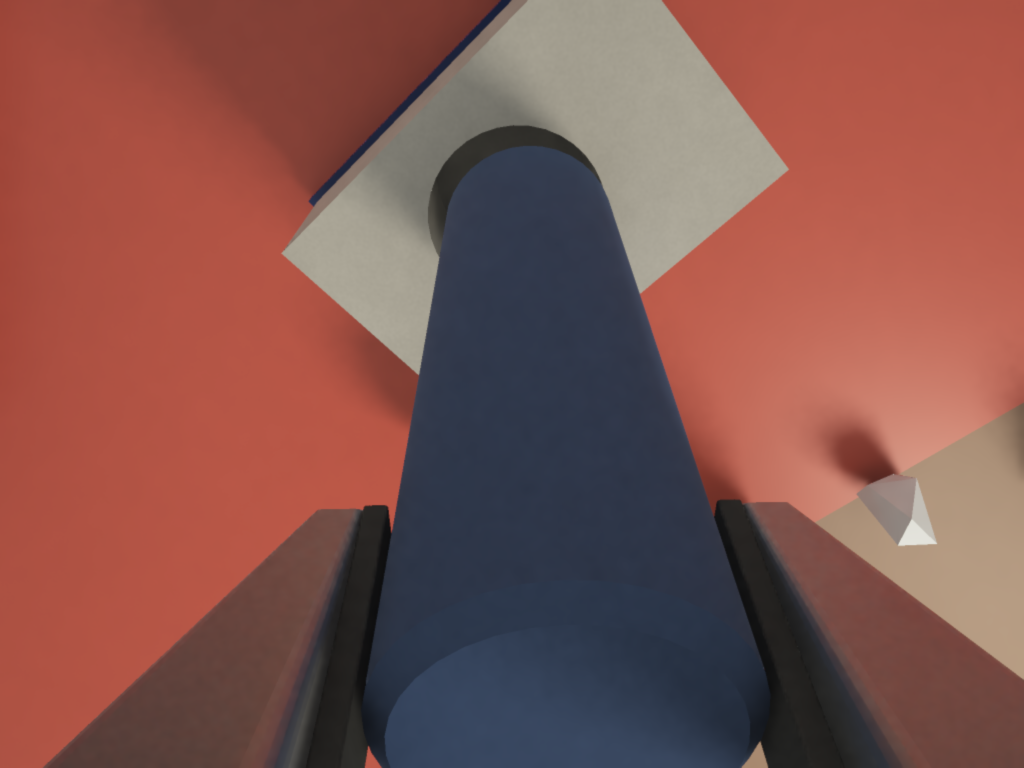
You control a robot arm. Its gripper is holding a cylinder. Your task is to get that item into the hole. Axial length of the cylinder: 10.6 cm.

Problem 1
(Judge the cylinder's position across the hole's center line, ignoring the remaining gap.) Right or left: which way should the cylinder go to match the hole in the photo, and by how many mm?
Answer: Left, 2 mm

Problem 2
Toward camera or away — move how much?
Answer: 1 mm toward the camera.

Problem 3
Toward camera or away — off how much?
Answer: 1 mm away from the camera.

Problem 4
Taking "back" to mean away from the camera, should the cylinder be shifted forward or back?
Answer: forward

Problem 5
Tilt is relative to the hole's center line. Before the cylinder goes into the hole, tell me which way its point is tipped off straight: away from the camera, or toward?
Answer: Toward

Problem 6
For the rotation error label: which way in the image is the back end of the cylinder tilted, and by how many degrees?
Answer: Left, 2.5°
